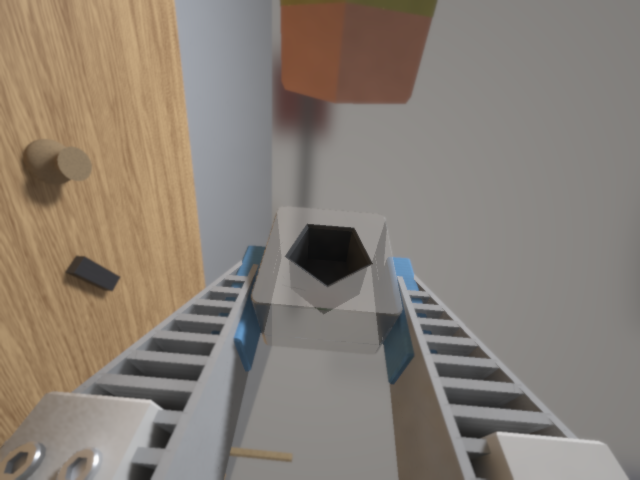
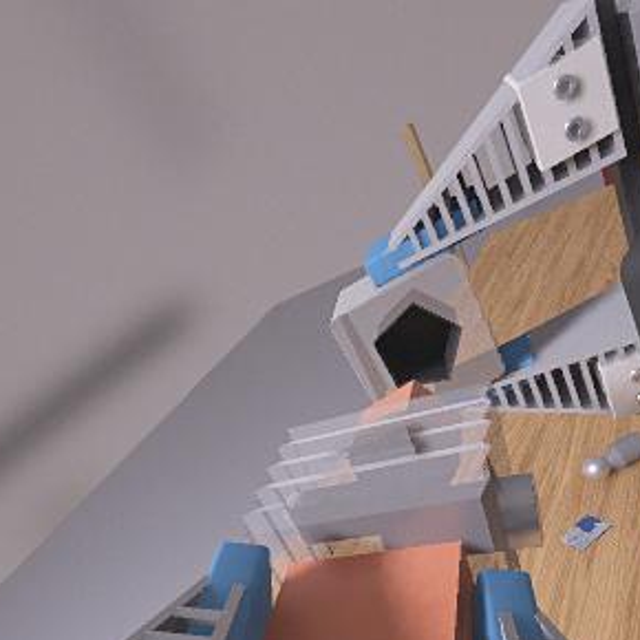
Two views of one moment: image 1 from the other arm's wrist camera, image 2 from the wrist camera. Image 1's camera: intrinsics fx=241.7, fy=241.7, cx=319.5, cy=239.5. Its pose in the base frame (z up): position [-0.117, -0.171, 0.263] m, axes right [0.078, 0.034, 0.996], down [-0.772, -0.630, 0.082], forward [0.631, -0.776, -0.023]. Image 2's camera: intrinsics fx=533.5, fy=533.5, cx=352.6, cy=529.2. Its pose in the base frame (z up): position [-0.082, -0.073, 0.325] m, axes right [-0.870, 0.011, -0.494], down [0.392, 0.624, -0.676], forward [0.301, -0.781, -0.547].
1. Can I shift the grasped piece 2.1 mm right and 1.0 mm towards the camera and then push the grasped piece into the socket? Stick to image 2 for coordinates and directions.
No. Tilt the grasped piece's back end 7° right, pivoting on its tip. Turn it 9° counterclockwise, as seen from its back end. Then make that move, and push it straight in.
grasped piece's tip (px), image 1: [346, 94]
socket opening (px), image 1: [329, 249]
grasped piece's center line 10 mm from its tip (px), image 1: [354, 25]
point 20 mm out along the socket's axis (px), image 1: [335, 196]
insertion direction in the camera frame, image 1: [-0.05, 0.70, 0.71]
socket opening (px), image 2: [419, 349]
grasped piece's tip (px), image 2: [412, 424]
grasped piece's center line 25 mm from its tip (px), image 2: [399, 489]
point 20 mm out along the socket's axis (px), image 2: [420, 379]
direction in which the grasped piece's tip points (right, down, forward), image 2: [0.19, -0.68, 0.71]
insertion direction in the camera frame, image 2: [0.08, -0.65, 0.75]
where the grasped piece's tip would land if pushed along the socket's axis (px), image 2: [412, 353]
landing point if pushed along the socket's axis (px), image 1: [329, 244]
